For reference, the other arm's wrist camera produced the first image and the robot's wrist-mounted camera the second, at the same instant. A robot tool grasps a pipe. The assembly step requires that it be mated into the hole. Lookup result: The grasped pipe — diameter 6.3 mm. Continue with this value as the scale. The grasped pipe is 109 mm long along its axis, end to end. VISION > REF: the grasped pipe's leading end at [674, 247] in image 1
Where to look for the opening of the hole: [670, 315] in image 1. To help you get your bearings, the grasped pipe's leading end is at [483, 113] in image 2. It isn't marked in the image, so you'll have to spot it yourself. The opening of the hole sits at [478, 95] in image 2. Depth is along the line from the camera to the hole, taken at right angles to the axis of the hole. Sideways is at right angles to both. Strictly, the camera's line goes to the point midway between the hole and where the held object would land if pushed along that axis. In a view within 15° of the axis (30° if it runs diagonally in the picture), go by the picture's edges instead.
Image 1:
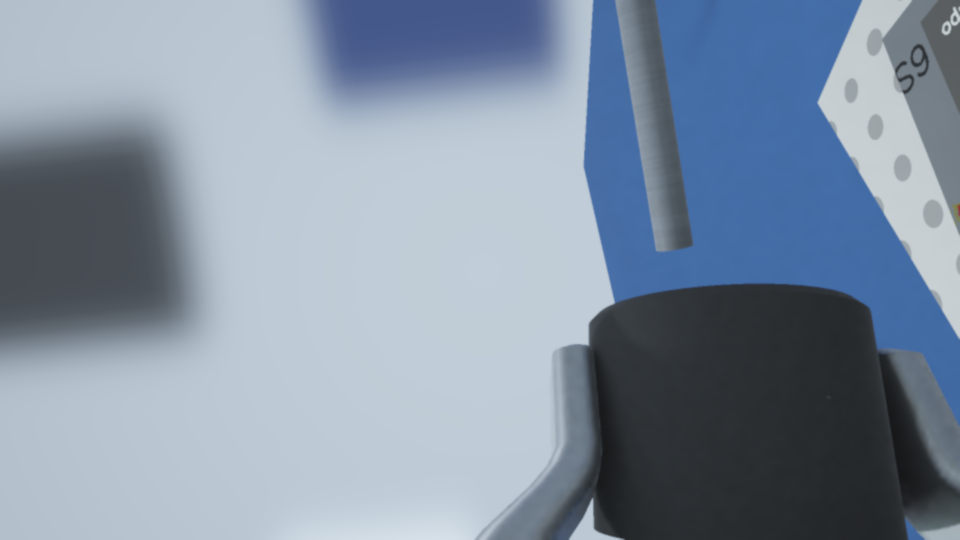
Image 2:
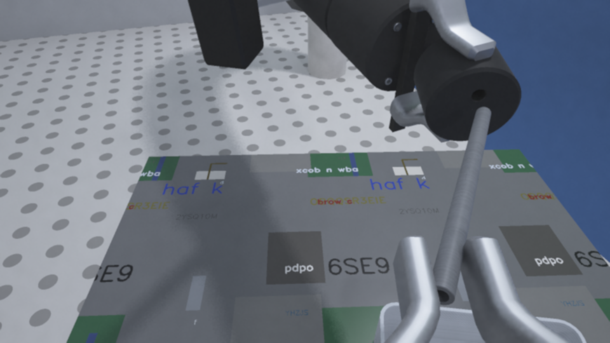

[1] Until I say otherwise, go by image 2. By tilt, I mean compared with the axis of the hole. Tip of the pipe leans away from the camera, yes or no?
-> Yes

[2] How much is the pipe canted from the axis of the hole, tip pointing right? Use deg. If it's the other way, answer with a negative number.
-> 13.0

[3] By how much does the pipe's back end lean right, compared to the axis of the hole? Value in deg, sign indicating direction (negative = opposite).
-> -13.0
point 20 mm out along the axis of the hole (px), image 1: [663, 208]
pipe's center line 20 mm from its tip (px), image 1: [656, 133]
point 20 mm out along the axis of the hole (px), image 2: [492, 123]
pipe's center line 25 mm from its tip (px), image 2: [477, 138]
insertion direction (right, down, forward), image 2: [0.02, -0.73, 0.69]
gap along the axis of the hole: 12.1 mm
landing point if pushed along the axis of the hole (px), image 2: [475, 97]
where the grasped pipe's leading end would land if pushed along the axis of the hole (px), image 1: [679, 314]
